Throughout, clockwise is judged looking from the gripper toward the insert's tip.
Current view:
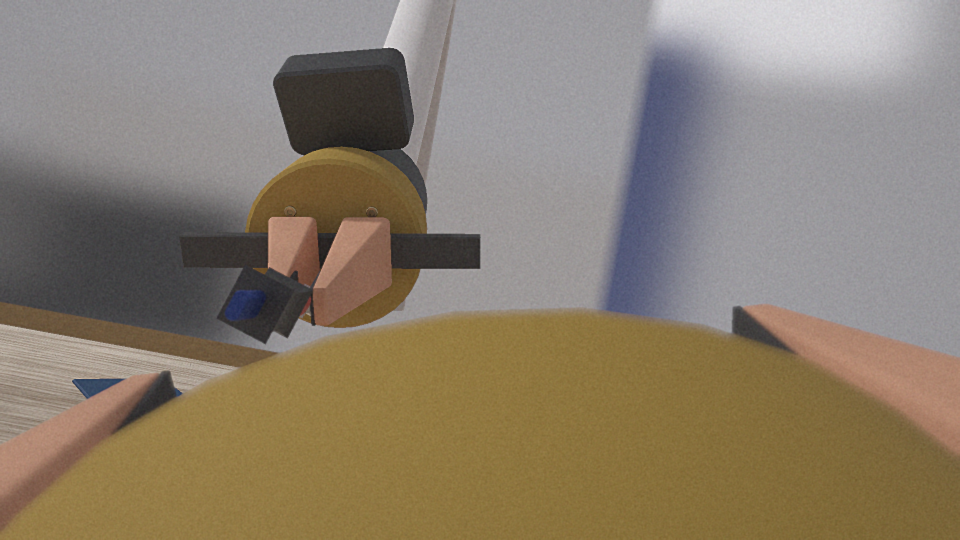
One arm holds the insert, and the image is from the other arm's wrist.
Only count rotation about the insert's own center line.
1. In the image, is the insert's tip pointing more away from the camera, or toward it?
toward

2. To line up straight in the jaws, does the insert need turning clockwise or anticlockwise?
clockwise
